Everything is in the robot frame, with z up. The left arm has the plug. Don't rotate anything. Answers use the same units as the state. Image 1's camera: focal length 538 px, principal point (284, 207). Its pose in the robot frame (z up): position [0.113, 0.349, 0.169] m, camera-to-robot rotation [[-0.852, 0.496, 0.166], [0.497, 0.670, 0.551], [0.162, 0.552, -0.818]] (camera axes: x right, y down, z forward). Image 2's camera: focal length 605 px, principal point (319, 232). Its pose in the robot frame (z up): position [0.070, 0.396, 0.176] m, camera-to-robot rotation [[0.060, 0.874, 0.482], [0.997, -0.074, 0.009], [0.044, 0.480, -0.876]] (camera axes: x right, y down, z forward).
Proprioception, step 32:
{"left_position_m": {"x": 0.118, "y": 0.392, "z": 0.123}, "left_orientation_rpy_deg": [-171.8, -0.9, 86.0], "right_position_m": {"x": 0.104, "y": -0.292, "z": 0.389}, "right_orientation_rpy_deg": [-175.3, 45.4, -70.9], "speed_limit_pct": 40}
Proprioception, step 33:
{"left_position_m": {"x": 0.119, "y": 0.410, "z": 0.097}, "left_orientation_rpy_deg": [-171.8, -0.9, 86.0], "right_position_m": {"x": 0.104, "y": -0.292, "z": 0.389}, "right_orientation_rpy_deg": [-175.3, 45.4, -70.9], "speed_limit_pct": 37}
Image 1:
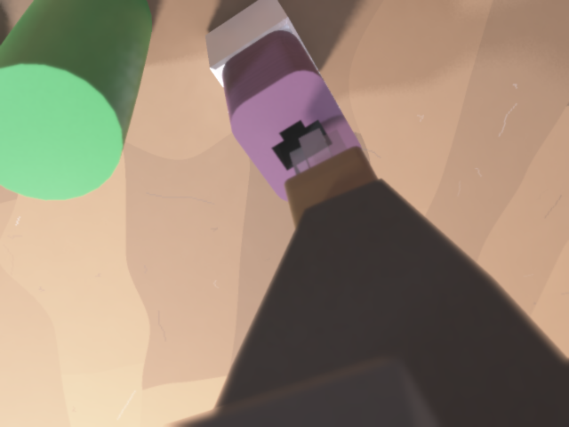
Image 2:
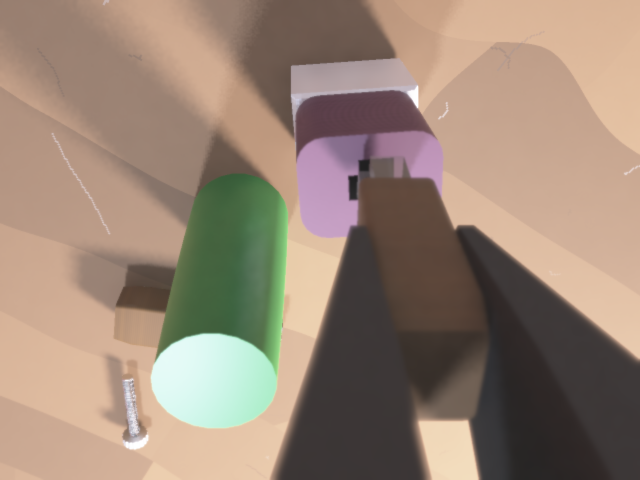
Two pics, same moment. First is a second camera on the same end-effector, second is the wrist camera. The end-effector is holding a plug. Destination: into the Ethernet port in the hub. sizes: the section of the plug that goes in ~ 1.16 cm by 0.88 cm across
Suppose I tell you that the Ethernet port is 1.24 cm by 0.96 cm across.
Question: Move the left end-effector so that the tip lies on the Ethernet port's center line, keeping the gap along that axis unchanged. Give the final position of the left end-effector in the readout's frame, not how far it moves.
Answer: {"x": 0.122, "y": 0.409, "z": 0.097}

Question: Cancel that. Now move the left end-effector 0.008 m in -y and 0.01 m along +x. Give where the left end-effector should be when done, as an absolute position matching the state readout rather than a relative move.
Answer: {"x": 0.129, "y": 0.402, "z": 0.097}

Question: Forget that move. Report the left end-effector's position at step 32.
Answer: {"x": 0.118, "y": 0.392, "z": 0.123}
